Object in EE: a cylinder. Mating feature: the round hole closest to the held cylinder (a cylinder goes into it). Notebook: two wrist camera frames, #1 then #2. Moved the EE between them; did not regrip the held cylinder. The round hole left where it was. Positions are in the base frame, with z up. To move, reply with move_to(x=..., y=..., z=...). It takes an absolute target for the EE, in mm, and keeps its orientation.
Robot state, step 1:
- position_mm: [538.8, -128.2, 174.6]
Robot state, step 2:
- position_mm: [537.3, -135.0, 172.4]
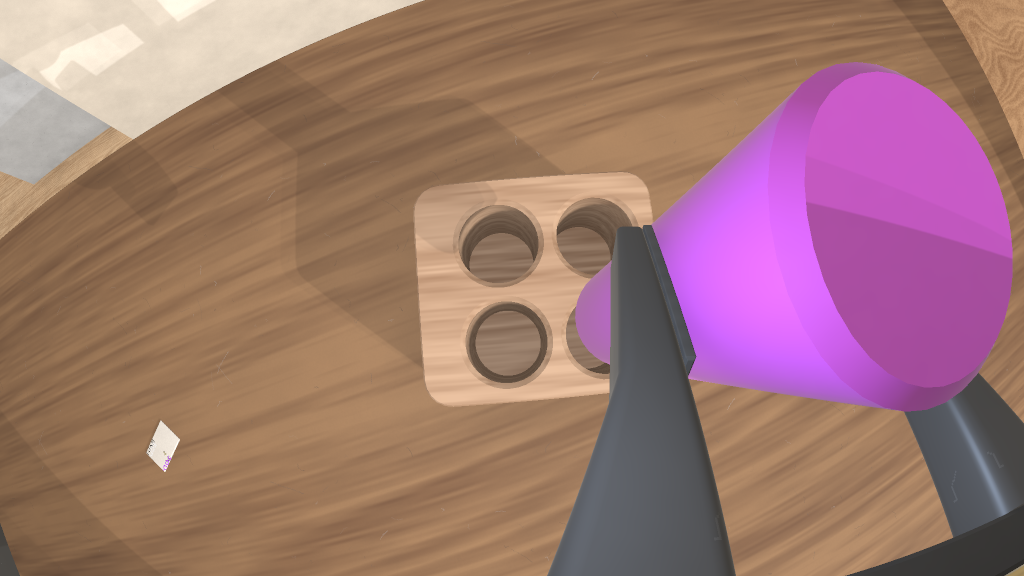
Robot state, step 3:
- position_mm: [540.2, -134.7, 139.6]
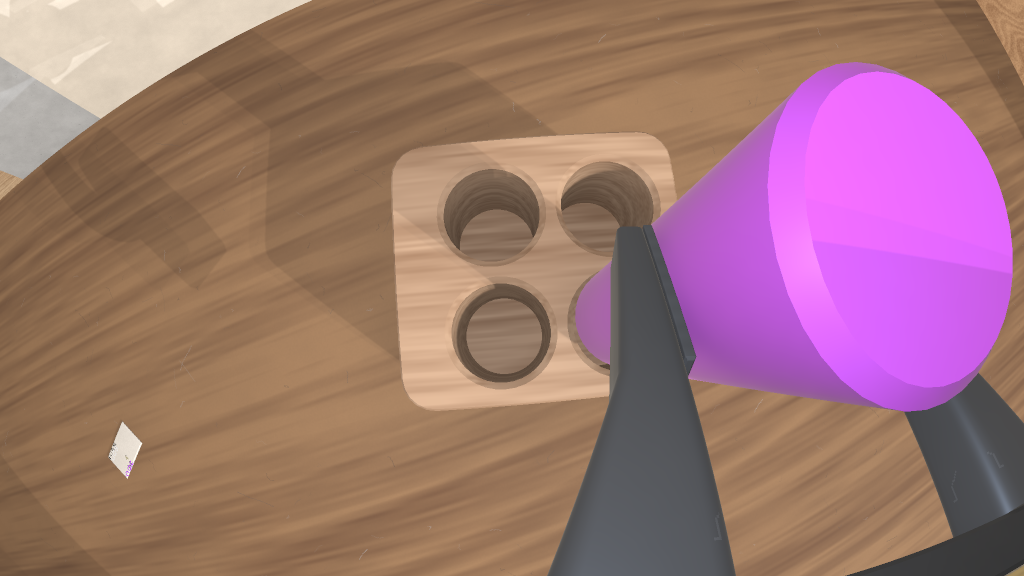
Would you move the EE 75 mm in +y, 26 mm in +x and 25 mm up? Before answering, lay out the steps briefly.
Now at [540.2, -134.7, 139.6]
Move by [26.0, 75.0, 25.0]
x: 540.2 + 26.0 = 566.2
y: -134.7 + 75.0 = -59.7
z: 139.6 + 25.0 = 164.6
Final answer: move_to(x=566.2, y=-59.7, z=164.6)
